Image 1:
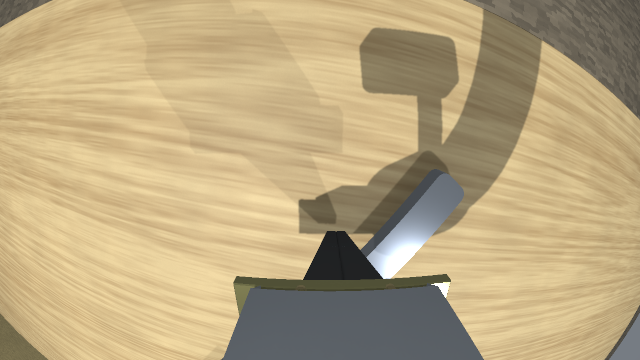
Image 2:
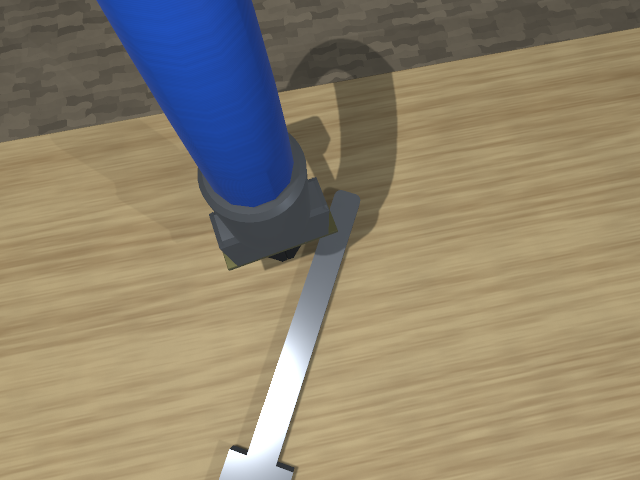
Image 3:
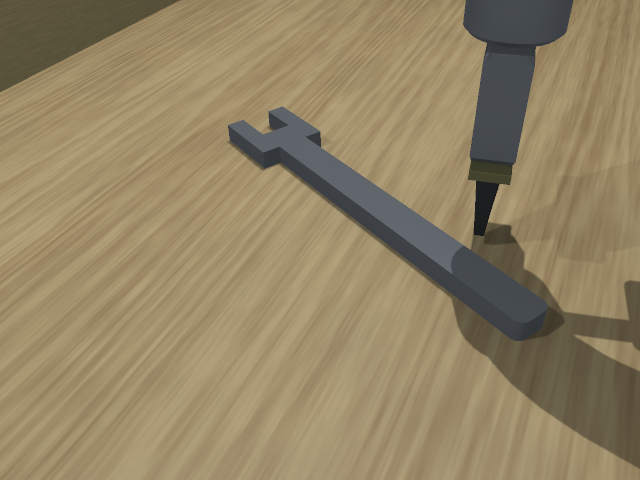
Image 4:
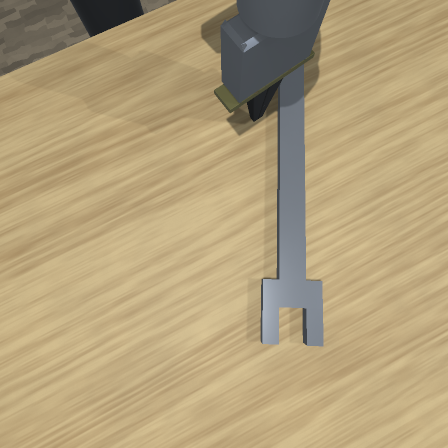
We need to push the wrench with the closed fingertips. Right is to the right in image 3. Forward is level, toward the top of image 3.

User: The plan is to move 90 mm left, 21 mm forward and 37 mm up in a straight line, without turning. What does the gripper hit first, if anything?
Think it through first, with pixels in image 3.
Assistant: Path of the gripper's tip: (479, 231) to (341, 170)
Height above the table: 9 mm to 46 mm
Nothing is in the way.
Answer: Nothing
